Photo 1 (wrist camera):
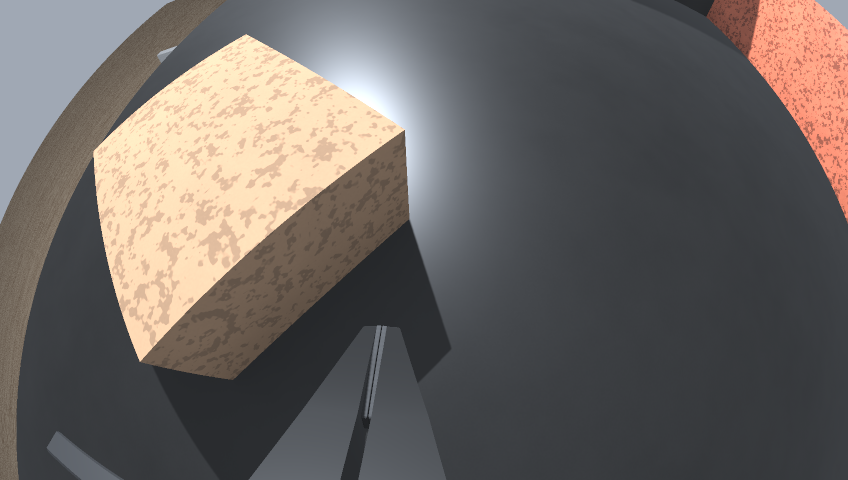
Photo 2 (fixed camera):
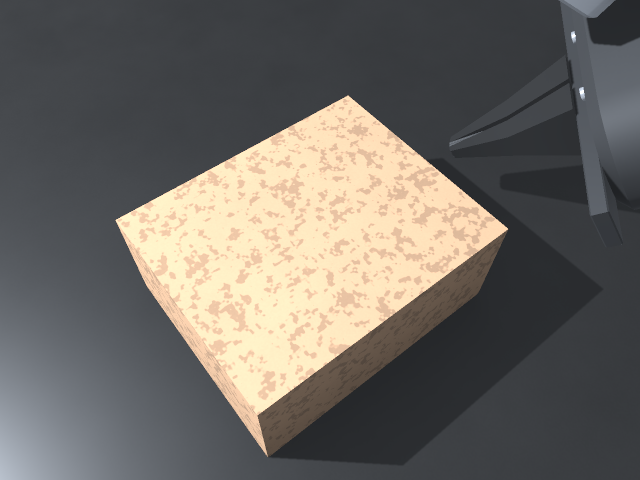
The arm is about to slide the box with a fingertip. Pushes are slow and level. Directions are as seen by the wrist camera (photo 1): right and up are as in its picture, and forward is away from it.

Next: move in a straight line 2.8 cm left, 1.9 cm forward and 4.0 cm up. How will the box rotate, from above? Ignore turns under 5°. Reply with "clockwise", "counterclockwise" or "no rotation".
counterclockwise
